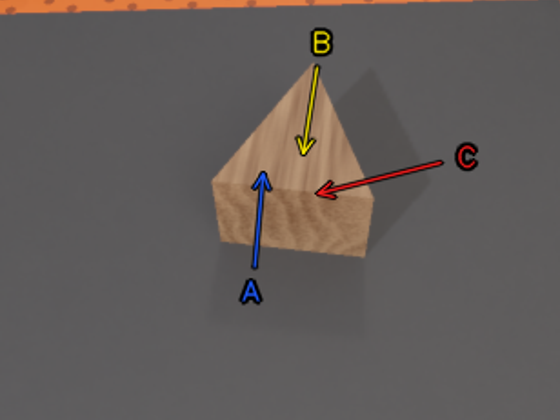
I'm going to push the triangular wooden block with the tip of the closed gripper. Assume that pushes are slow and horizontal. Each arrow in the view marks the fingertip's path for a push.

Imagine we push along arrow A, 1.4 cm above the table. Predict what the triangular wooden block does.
It slides, and turns clockwise by about 30° (seen from above).
